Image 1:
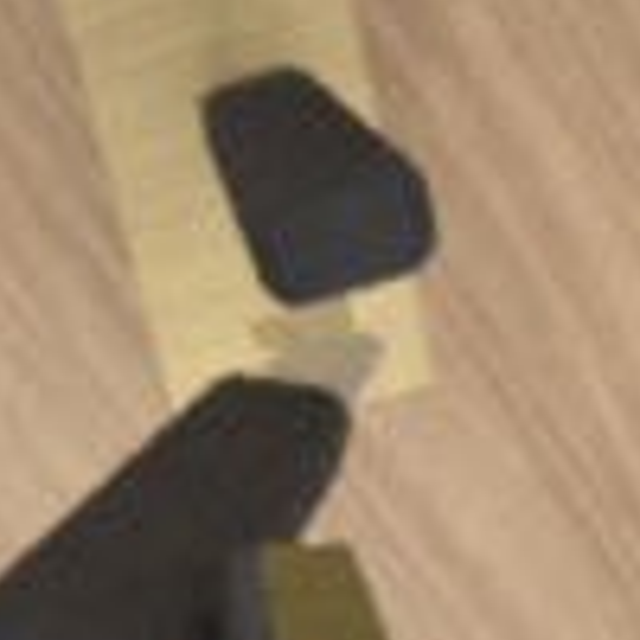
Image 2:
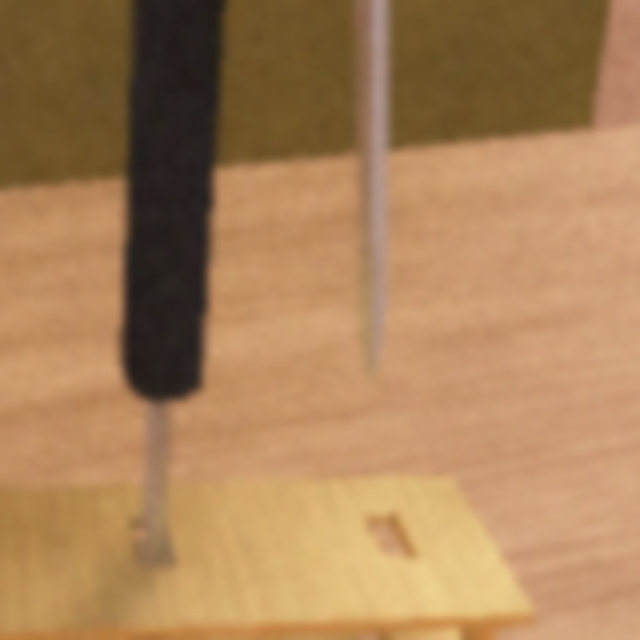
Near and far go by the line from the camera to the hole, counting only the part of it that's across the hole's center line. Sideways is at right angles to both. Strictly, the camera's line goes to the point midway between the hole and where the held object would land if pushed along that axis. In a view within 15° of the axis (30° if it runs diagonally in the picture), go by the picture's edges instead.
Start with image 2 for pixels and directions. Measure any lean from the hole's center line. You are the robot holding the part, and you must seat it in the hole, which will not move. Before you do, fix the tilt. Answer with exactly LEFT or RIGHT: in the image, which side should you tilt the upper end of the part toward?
RIGHT
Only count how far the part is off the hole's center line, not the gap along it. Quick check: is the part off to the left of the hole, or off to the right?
It's off to the left.
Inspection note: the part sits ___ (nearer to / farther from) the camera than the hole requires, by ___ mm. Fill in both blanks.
Farther from, 3.6 mm
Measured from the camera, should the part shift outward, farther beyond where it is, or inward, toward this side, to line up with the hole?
Inward
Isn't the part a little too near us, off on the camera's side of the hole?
No
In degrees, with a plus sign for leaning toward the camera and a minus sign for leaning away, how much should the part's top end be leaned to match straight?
-15°
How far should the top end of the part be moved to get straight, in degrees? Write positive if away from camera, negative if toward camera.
+15°
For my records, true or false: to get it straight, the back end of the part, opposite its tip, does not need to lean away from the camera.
False
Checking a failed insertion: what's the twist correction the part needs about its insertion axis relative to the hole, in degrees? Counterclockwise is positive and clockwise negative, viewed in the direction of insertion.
22°
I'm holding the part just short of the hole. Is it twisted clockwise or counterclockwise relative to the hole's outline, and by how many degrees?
Clockwise, 22 degrees.
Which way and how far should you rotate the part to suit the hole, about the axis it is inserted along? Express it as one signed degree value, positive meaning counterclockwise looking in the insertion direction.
+22°
